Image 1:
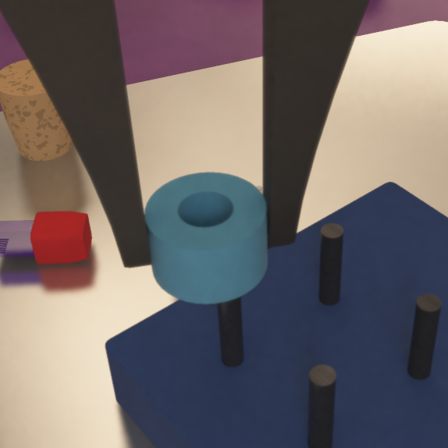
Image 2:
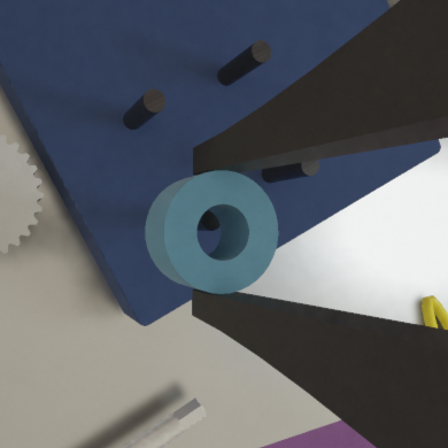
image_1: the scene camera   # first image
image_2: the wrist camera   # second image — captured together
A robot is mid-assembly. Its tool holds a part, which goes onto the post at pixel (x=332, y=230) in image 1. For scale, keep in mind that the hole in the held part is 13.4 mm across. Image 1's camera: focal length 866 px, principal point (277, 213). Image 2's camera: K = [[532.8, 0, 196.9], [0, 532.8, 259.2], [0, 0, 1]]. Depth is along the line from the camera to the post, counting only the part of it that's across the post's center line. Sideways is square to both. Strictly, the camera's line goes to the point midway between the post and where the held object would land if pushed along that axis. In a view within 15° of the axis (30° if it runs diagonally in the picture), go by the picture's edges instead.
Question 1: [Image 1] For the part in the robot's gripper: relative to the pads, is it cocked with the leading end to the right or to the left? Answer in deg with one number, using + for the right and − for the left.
0.0
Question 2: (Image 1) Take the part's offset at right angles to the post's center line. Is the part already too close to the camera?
Yes
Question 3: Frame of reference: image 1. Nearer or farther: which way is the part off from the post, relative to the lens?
Nearer
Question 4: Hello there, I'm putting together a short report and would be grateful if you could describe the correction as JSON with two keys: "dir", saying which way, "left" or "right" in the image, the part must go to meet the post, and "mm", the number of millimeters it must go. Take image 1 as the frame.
{"dir": "right", "mm": 32.3}
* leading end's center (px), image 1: (210, 263)
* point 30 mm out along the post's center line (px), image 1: (336, 140)
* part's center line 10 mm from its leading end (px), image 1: (207, 233)
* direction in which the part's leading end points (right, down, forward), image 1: [0.01, 0.76, 0.64]
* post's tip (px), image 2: (154, 100)
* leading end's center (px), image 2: (197, 232)
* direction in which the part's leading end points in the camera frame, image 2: [-0.34, -0.05, 0.94]
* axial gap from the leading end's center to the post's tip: 0.49 cm
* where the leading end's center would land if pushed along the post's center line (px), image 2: (192, 232)
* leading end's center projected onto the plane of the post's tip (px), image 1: (211, 276)
